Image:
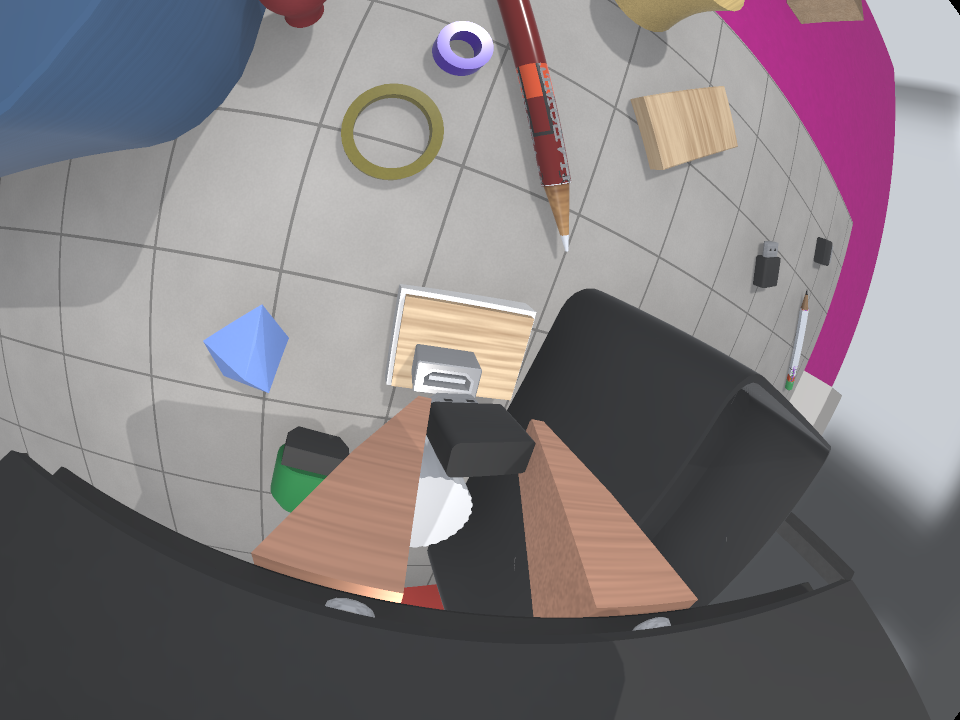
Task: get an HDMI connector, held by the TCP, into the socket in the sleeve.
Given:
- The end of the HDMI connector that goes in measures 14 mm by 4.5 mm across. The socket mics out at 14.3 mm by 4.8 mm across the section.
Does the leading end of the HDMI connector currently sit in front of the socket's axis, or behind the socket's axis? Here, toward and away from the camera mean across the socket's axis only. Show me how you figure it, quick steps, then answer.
Tip at (452, 400), socket at (447, 380)
Gap along the axis ≈ 13.4 mm
Pushed straight in, it lands at (446, 378)
Its miss has a component of 2.5 px toward the viewer
Scale that way ≈ 2.98 px/mm
Offset = 2.5 / 2.98 = 0.8 mm
=> In front

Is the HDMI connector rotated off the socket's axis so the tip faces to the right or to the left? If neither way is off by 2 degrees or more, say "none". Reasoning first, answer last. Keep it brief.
Tip at (452, 400)
20 mm back along its center line: (480, 441)
If it were straight, that would be at (463, 444)
The difference has a component of 17.4 px to the right
At about 4.5 px/mm, that's 17.4 / 4.5 = 3.9 mm
Its tail end leans asin(3.9 / 20) = 11° that way, so its tip points to the left
=> Left
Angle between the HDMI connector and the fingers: 21 degrees
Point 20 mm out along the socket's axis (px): (456, 416)
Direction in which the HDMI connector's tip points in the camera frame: [-0.36, -0.38, 0.85]
